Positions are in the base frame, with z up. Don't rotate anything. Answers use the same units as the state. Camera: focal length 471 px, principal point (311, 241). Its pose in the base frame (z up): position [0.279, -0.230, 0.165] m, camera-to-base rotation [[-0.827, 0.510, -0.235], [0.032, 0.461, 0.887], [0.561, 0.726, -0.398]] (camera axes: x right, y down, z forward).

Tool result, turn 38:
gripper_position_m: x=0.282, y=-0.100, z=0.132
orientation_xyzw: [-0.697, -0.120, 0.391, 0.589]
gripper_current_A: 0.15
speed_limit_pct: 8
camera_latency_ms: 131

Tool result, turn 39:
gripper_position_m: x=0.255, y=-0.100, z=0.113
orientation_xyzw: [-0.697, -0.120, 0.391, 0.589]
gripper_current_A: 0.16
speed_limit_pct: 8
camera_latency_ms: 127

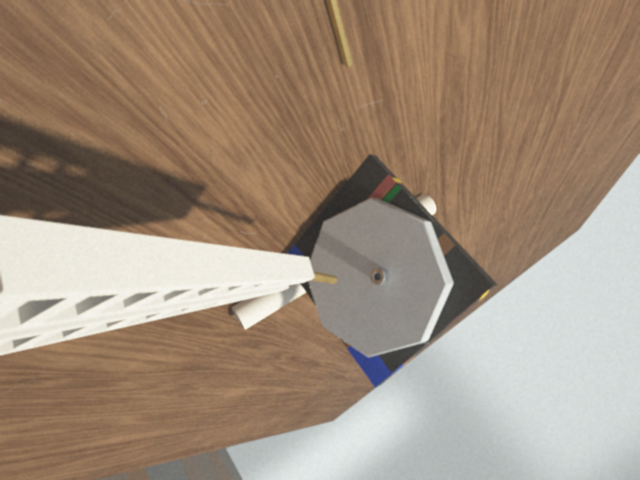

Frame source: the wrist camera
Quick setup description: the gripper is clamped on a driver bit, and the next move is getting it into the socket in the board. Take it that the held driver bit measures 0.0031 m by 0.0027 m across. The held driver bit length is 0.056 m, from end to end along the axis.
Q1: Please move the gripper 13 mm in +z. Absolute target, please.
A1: x=0.255, y=-0.100, z=0.126
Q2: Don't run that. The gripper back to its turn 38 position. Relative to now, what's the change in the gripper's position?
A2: x=0.027, y=0.000, z=0.019
